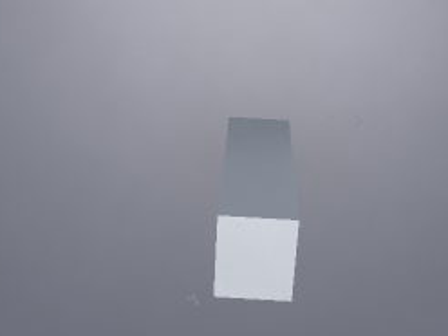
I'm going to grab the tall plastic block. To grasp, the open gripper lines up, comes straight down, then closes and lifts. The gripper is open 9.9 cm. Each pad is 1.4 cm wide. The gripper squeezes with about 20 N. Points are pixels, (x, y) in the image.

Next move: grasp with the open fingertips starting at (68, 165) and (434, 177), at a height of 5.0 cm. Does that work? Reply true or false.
true
